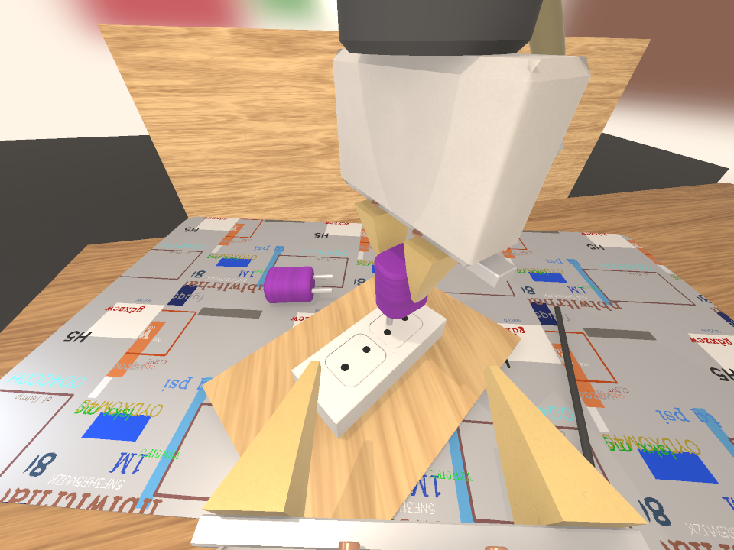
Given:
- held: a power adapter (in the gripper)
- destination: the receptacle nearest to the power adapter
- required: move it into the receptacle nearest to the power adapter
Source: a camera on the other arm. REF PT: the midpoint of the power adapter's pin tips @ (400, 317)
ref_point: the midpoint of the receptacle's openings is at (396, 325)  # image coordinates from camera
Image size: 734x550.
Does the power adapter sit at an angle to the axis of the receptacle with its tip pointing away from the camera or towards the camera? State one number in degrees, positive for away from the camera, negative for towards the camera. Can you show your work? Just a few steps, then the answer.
If it were straight, the power adapter would be seen about 41° from end-on
It's seen about 36° from end-on
Its top leans 41 - 36 = 5° towards the camera, so its tip points away from the camera
=> +5

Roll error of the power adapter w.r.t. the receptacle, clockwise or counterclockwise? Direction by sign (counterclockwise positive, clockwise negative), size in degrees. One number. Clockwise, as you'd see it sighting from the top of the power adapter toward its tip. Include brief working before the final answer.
Across its tip, its midline runs from (387, 324) to (412, 310)
Matched to the receptacle, that would run from (389, 327) to (410, 308)
So it's rolled about 12° clockwise
=> -12

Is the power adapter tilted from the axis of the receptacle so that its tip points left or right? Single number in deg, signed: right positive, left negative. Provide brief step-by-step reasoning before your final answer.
Tip at (400, 317)
50 mm back along its center line: (403, 267)
If it were straight, that would be at (408, 262)
The difference has a component of 3.8 px left
At about 1.7 px/mm, that's 3.8 / 1.7 = 2.2 mm
Its top leans asin(2.2 / 50) = 3° that way, so its tip points right
=> +3

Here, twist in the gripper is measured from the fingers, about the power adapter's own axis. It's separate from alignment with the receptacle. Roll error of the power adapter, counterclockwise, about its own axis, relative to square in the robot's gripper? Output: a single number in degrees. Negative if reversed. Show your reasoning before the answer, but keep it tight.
Across its tip, its midline runs from (387, 324) to (412, 310)
Square in the fingers, that would run from (387, 324) to (412, 310)
So it's rolled about 0°
=> 0
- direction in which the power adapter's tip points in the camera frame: [0.05, 0.69, 0.72]
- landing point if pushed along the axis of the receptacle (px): (399, 322)
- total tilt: 6°
